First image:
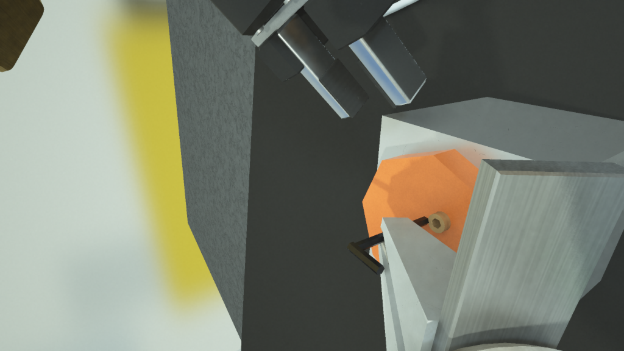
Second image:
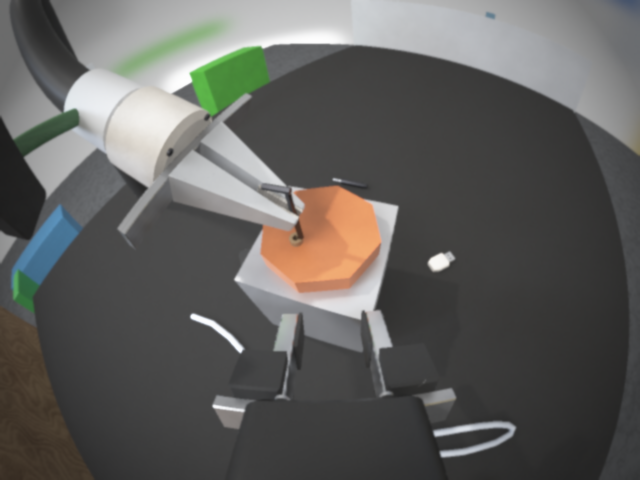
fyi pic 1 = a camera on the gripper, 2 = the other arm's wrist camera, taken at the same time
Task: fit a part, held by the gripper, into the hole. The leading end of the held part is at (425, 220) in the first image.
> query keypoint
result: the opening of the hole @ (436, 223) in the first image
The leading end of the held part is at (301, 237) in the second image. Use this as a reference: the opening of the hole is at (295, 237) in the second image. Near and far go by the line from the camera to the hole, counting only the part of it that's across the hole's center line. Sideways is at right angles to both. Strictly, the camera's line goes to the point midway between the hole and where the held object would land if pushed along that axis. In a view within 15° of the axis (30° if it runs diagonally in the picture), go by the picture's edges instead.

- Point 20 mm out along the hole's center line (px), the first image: (406, 236)
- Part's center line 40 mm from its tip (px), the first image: (363, 245)
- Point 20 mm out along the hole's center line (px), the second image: (289, 219)
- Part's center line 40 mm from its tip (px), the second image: (288, 196)
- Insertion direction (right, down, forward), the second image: [0.11, 0.58, 0.81]
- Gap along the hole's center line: 2 mm
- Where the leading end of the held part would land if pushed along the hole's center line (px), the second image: (301, 239)
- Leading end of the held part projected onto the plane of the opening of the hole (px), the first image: (428, 219)

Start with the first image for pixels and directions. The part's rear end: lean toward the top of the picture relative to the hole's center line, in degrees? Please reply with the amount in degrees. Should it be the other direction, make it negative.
1

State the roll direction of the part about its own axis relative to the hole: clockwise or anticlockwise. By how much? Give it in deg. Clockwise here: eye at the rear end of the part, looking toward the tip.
Unclear from this view: somewhere between 20° clockwise and 15° anticlockwise. A closer look or another angle would help.

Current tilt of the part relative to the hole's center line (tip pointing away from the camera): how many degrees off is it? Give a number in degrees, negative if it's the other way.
1

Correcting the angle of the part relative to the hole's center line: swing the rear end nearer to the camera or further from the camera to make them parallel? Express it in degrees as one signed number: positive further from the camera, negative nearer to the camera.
1

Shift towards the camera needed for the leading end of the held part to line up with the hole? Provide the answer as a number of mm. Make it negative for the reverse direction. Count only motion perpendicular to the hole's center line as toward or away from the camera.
3

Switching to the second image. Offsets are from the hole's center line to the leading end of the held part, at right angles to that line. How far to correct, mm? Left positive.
4 mm

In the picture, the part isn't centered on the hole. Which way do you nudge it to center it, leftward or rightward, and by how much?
Leftward, 4 mm

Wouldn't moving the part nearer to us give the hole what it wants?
No

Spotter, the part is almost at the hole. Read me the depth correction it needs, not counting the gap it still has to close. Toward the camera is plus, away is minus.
-3 mm
